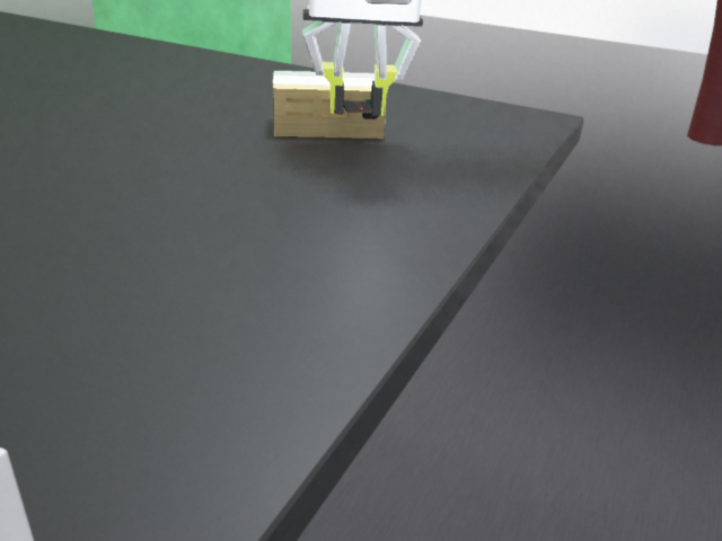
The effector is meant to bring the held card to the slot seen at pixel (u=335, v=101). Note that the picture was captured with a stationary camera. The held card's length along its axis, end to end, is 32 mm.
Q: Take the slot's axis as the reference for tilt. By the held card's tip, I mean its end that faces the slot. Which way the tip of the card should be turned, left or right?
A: It should be turned to the right.
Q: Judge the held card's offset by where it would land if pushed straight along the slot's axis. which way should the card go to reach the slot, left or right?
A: left
